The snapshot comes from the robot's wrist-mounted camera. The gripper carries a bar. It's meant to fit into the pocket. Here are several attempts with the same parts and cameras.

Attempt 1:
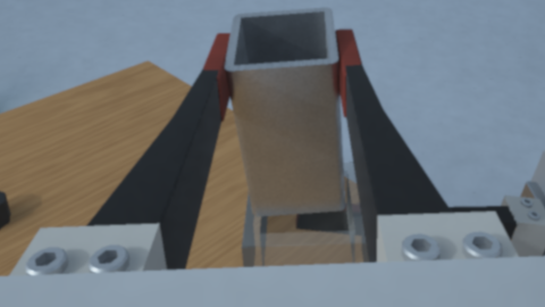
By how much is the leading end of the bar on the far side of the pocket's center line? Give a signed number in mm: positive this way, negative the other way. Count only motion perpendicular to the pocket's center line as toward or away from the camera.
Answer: +0.2
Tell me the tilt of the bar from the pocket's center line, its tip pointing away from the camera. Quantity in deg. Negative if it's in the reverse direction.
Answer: +8
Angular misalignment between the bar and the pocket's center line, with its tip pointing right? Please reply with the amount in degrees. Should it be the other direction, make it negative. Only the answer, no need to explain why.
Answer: +3

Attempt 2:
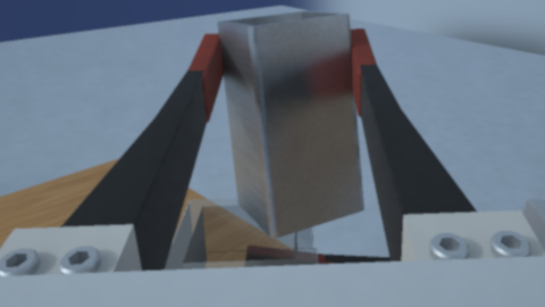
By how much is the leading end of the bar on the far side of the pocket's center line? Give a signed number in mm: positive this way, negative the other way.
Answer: +0.2
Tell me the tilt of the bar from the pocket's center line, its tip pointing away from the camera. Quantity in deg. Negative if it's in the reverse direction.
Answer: -5
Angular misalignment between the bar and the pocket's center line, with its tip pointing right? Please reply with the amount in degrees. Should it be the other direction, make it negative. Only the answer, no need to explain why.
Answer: +3

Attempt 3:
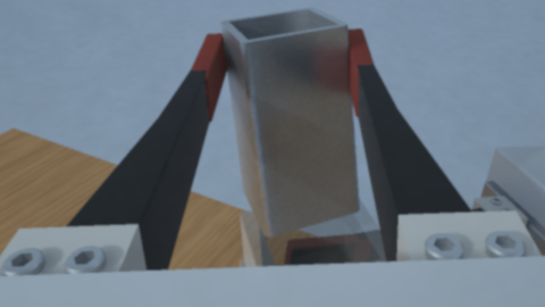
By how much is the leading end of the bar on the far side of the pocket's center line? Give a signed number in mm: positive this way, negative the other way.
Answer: +3.2
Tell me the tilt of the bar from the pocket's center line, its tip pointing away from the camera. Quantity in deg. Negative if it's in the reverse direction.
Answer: -6
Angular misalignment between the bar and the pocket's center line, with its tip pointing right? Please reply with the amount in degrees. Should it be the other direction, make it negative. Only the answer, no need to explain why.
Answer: +3

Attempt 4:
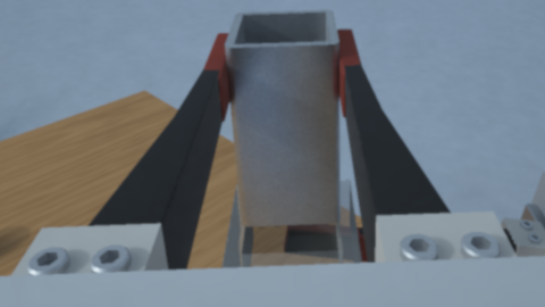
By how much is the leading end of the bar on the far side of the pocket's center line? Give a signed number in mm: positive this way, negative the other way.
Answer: 0.0
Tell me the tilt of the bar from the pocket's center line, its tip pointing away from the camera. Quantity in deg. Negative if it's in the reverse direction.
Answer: 0
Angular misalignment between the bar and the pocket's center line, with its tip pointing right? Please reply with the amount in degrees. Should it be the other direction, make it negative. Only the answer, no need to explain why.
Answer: 0

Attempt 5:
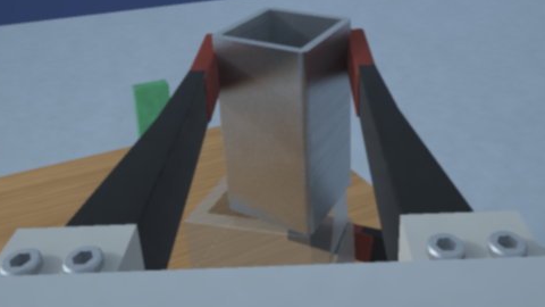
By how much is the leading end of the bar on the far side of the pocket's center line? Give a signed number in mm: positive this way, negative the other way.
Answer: -6.5
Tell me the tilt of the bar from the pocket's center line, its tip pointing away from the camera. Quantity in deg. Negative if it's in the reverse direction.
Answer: +6
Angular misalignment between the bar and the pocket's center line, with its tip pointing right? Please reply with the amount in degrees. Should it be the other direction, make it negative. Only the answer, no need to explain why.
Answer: -2

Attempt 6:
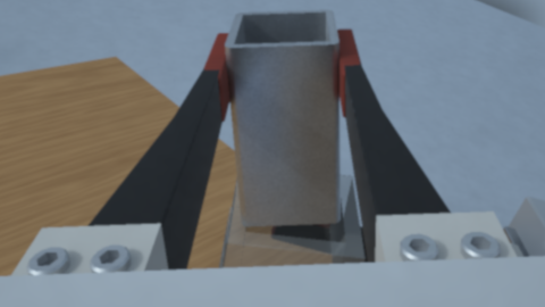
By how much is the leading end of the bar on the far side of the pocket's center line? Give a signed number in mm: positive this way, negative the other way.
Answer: -1.5
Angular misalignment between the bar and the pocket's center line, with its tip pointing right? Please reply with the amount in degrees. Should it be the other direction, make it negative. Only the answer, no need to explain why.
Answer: +11

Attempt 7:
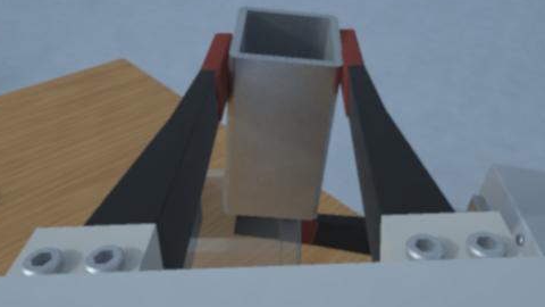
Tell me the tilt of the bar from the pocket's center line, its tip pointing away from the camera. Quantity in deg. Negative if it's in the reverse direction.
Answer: +6
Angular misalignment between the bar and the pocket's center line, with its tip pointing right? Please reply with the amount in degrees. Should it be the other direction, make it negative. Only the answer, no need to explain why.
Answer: -5

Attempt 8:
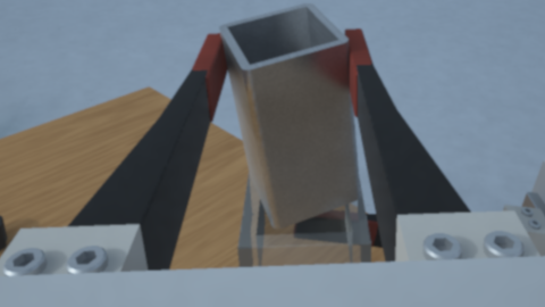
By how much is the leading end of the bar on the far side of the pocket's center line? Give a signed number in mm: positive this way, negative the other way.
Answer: -2.6
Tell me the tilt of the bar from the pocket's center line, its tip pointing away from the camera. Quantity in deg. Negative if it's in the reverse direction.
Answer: +7
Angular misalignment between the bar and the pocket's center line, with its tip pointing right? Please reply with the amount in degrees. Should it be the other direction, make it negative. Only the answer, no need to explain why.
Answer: +5
